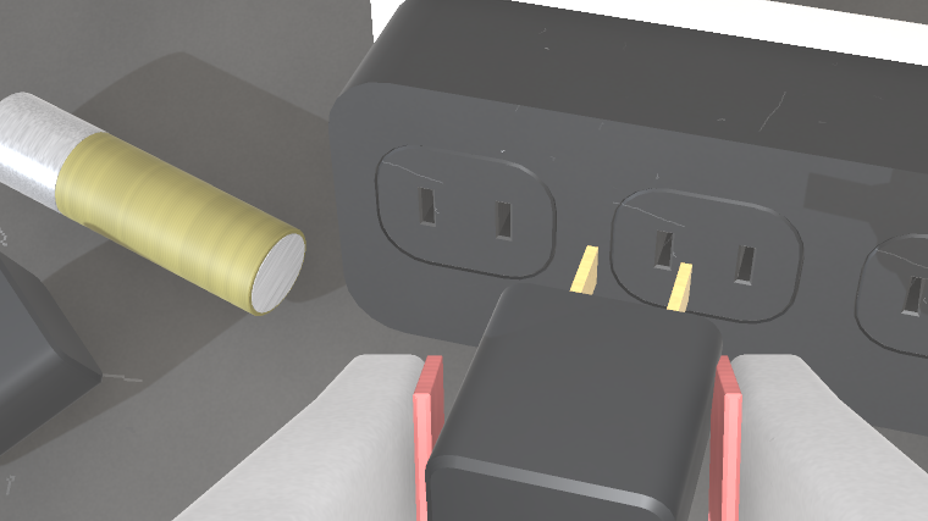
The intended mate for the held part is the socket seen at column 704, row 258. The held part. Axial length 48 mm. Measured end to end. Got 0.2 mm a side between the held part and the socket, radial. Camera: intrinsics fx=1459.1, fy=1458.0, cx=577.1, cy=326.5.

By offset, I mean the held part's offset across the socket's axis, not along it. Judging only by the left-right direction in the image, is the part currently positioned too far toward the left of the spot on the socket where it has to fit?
Yes

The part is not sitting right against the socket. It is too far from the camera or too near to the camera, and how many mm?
Too near to the camera, by 16.6 mm.
